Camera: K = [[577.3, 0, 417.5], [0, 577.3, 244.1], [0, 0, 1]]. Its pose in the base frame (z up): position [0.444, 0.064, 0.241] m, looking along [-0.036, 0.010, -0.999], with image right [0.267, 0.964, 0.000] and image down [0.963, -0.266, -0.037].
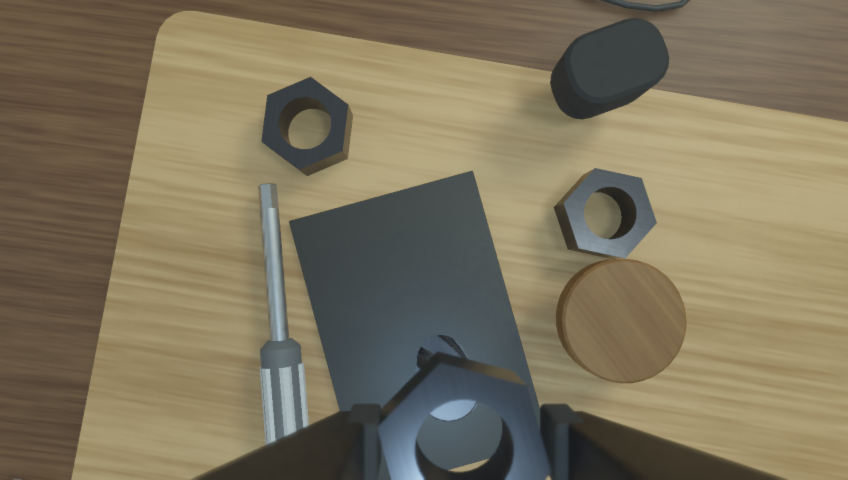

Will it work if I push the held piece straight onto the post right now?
Yes. It's lined up and straight, so slide it straight on.

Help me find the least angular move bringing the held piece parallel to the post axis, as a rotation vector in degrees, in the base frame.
[0, 0, 0]

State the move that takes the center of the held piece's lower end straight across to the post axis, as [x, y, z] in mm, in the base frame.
[-0.1, -0.2, 0.0]

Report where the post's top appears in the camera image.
(448, 390)

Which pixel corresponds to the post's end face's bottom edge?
(448, 420)

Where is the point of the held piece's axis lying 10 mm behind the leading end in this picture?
(461, 440)

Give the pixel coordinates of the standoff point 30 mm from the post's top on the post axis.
(454, 415)

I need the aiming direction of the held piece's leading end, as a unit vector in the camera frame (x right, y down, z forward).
[0.00, 0.04, 1.00]

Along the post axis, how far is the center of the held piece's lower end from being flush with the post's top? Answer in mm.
Hard to tell from nearly end-on: about 35 to 54 mm. A side view would help.

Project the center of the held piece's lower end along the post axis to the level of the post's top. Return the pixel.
(449, 390)

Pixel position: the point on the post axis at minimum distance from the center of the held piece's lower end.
(457, 427)
